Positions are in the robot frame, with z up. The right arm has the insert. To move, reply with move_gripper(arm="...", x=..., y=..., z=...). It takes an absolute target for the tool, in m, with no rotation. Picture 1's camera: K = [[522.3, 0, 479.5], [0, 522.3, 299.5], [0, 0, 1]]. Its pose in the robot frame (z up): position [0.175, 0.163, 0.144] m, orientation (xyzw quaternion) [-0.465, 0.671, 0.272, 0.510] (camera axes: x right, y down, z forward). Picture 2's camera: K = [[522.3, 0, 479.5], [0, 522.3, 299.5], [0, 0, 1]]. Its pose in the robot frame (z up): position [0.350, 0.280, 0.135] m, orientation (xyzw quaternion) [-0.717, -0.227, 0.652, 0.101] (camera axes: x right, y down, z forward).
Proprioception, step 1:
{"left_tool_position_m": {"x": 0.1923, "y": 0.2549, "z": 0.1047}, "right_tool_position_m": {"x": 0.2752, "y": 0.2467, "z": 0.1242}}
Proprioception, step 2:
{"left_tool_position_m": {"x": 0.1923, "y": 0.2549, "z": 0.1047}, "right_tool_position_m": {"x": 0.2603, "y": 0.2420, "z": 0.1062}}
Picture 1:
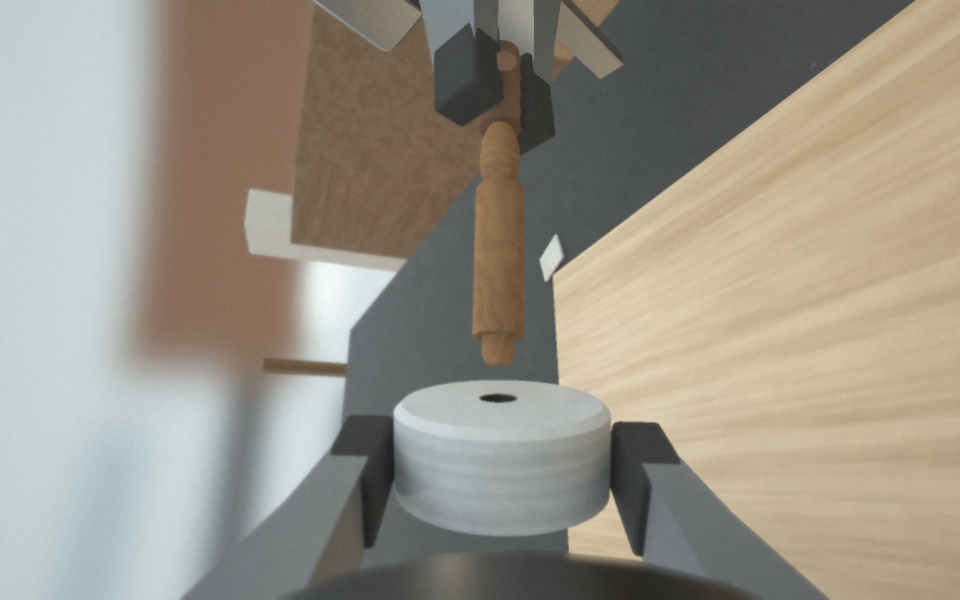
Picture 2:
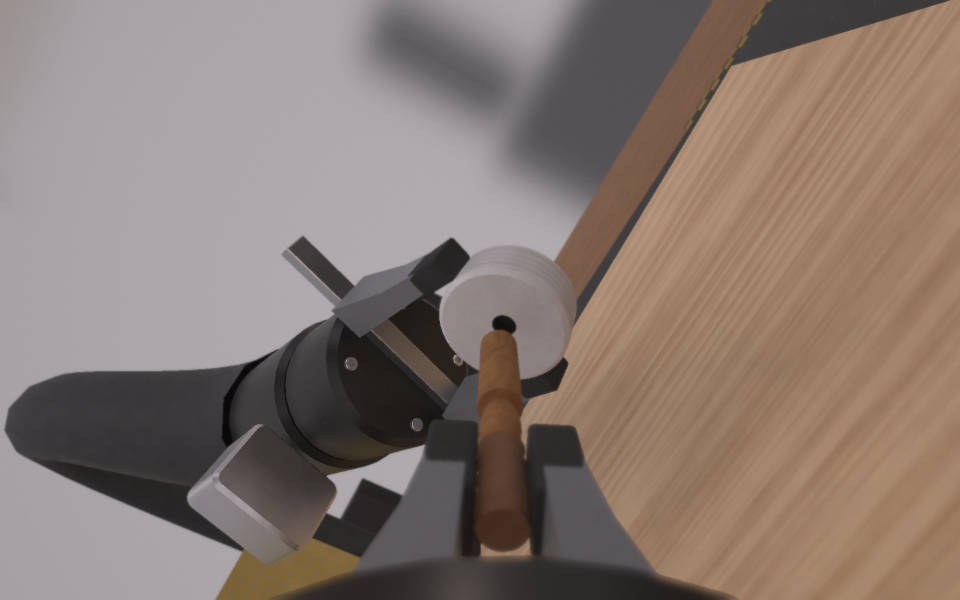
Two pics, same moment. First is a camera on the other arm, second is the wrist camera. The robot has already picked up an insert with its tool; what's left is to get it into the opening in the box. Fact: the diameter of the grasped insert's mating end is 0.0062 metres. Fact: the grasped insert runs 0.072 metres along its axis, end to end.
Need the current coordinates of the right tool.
{"x": 0.2603, "y": 0.2420, "z": 0.1062}
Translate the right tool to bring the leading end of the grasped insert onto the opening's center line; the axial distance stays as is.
move_gripper(arm="right", x=0.2603, y=0.2420, z=0.1061)
